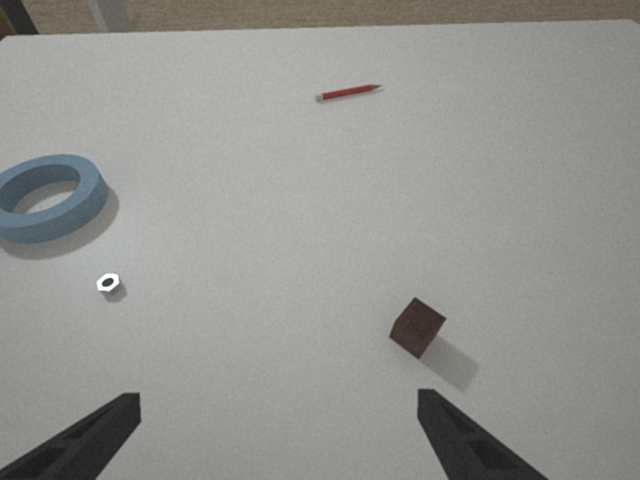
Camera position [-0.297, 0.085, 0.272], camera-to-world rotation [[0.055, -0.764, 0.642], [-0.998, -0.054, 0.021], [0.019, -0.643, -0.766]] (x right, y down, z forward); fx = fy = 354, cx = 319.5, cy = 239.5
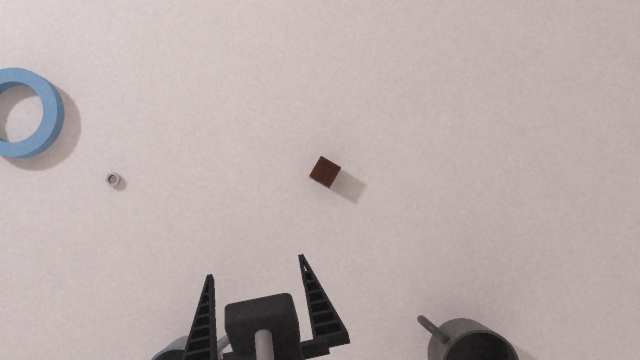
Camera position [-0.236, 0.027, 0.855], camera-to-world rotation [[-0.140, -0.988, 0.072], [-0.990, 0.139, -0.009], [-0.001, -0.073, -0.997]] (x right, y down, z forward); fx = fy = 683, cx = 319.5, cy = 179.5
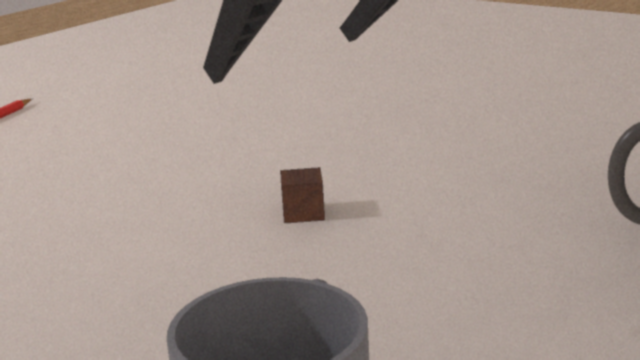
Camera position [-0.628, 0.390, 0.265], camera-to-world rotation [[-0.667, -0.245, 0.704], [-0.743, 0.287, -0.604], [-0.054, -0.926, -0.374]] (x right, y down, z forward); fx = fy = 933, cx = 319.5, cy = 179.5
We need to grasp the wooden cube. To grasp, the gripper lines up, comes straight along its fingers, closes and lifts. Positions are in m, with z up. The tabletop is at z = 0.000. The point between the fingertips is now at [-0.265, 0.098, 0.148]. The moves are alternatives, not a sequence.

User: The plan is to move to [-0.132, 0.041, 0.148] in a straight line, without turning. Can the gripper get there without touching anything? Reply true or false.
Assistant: true

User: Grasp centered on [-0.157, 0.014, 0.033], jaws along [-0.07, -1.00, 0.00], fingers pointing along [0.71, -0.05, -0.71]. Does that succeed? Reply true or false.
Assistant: false

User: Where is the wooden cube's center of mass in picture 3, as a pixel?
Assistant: [302, 195]

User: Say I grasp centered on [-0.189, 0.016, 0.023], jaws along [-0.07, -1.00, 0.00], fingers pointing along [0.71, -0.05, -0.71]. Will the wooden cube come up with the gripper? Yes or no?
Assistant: No

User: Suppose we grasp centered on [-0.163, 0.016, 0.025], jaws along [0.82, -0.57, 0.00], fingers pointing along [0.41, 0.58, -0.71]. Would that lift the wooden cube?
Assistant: Yes

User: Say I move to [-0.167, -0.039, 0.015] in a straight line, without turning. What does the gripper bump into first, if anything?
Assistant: The wooden cube

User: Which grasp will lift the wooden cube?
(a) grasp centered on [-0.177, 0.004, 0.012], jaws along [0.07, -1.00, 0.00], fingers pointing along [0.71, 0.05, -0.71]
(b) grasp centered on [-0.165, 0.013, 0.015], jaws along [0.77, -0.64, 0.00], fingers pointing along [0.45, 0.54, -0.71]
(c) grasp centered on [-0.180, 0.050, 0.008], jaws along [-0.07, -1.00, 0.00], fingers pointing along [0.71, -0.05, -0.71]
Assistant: (b)

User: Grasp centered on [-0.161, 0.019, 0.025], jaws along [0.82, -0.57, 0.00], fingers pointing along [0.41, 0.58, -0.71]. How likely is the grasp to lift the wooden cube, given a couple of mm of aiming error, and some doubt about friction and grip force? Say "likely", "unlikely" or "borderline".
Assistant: likely

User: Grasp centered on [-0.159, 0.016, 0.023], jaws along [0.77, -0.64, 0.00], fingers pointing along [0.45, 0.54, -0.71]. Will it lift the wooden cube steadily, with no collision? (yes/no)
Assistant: yes

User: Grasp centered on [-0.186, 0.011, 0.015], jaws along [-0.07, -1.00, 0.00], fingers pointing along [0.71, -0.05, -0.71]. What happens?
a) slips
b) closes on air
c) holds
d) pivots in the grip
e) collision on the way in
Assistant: a

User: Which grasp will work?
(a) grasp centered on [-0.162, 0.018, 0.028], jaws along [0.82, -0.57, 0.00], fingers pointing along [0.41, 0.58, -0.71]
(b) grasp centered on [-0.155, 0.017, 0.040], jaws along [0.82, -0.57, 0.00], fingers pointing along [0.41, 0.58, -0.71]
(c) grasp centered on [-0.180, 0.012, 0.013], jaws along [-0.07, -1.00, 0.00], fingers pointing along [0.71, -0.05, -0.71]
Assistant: (a)

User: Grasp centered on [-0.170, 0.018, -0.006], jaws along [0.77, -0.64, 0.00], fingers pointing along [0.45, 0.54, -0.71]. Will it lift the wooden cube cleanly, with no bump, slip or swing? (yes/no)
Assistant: no

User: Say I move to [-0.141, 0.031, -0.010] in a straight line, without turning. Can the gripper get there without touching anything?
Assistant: No
